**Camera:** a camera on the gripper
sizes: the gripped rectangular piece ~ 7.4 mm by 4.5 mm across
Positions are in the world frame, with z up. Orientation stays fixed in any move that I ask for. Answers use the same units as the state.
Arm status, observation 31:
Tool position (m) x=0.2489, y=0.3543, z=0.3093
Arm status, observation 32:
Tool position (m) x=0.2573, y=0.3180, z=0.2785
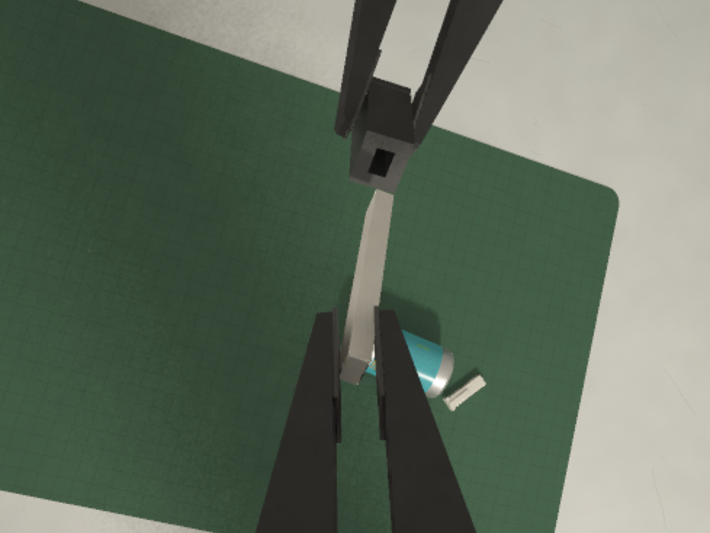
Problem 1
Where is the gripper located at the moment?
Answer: x=0.2573, y=0.3180, z=0.2785

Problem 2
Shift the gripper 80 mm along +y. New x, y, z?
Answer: x=0.2573, y=0.3980, z=0.2785

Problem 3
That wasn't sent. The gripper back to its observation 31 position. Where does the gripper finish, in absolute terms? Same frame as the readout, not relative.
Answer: x=0.2489, y=0.3543, z=0.3093
